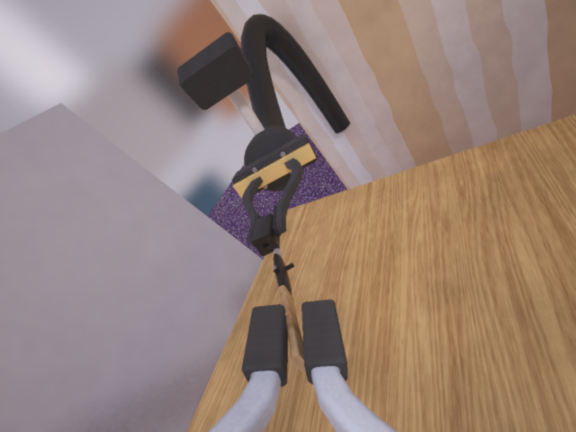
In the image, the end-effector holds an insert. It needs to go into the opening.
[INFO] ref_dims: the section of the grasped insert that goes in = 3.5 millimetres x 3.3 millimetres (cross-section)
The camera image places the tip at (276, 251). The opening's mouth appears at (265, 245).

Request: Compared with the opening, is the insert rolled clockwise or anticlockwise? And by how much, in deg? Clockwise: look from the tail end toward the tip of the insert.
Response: Can't tell exactly from this view: probably between 29° clockwise and 16° anticlockwise. I'd look again from closer, or from another side.
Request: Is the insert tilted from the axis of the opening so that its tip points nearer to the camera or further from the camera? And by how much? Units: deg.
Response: further, 5°
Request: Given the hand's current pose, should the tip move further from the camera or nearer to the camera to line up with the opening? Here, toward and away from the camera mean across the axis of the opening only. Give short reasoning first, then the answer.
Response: Tip at (276, 251), opening at (265, 245)
Gap along the axis ≈ 14.3 mm
Pushed straight in, it lands at (277, 234)
Its miss has a component of 12.0 px nearer to the camera
Scale that way ≈ 1.57 px/mm
Offset = 12.0 / 1.57 = 7.6 mm
Final answer: further
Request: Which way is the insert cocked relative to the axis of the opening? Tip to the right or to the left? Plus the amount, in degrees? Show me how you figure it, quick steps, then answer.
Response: Tip at (276, 251)
50 mm back along its center line: (300, 357)
If it were straight, that would be at (272, 369)
The difference has a component of 25.5 px to the right
At about 3.85 px/mm, that's 25.5 / 3.85 = 6.6 mm
Its tail end leans asin(6.6 / 50) = 8° that way, so its tip points to the left
Final answer: left, 8°
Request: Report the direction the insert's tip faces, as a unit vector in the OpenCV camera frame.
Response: [-0.17, -0.41, 0.89]
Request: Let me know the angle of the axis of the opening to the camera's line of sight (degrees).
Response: 36°
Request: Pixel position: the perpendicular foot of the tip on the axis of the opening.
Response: (263, 263)
